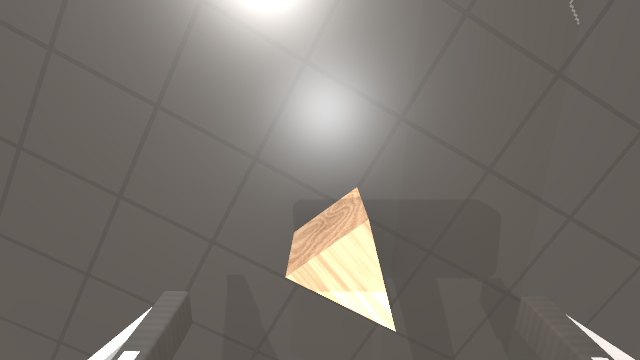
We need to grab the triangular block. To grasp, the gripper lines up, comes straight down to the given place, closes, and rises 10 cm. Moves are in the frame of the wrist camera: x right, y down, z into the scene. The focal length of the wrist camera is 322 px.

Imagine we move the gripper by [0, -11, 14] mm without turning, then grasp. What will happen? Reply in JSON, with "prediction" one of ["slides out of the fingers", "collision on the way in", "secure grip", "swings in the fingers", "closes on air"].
{"prediction": "secure grip"}
